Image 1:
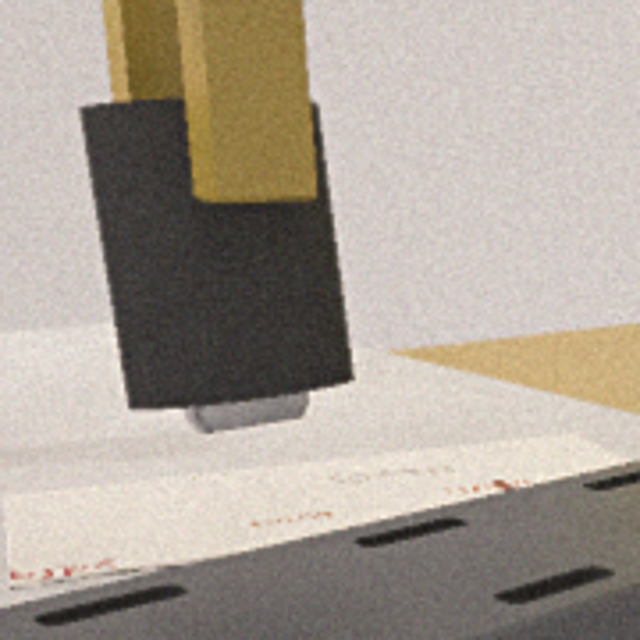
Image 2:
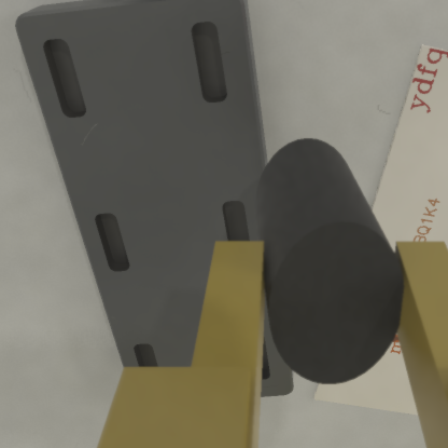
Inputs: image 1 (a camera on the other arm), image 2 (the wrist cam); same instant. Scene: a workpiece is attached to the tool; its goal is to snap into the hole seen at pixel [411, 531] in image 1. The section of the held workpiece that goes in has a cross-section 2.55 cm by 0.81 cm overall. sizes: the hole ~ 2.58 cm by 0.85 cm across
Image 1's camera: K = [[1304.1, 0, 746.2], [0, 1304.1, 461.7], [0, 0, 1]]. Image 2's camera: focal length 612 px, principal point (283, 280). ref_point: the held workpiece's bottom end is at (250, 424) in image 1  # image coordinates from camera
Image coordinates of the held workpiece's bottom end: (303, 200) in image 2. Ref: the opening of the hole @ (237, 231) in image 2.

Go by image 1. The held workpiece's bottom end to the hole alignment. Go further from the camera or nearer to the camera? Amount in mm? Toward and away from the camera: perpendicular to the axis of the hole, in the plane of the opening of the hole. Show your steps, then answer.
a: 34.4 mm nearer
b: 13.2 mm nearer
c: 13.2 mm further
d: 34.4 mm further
Image 1: tip at (250, 424), hole at (411, 531)
Image 2: tip at (303, 200), hole at (237, 231)
Let g be the gap along the axis, d the offset away from image 1's camera, and s the offset to the right in image 1
s ≈ -31.3 mm
In image 1 it looks 25.2 mm out along the axis: 0.96 g + 0.28 d + 0.02 s = 25.2
In image 2 it looks 20.3 mm across the axis (right is positive): 0.97 d - 0.24 s = 20.3
Solving: g = 23.1 mm, d = 13.2 mm
Answer: b

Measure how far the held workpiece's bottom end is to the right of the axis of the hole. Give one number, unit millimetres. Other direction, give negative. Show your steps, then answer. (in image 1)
Tip at (250, 424), hole at (411, 531)
Gap along the axis ≈ 22.8 mm
Pushed straight in, it lands at (259, 527)
Its miss has a component of 151.2 px to the left
Scale that way ≈ 4.84 px/mm
Offset = 151.2 / 4.84 = 31.2 mm
Answer: -31.2

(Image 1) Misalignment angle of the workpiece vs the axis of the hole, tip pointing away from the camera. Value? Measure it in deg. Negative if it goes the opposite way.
-5

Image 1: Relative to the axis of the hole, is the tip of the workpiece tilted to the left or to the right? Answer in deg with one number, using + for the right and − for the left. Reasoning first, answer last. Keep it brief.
Tip at (250, 424)
30 mm back along its center line: (230, 283)
If it were straight, that would be at (238, 283)
The difference has a component of 9.2 px to the left
At about 5.12 px/mm, that's 9.2 / 5.12 = 1.8 mm
Its tail end leans asin(1.8 / 30) = 3° that way, so its tip points to the right
Answer: 3

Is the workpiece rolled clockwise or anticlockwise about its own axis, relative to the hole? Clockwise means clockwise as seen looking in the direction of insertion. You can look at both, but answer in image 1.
clockwise
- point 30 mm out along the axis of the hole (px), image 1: (403, 395)
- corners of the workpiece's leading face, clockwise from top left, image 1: (192, 431), (294, 415), (307, 417), (203, 434)
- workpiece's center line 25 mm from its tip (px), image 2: (313, 233)
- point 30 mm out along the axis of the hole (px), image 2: (231, 272)
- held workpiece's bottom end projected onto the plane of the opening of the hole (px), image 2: (301, 173)
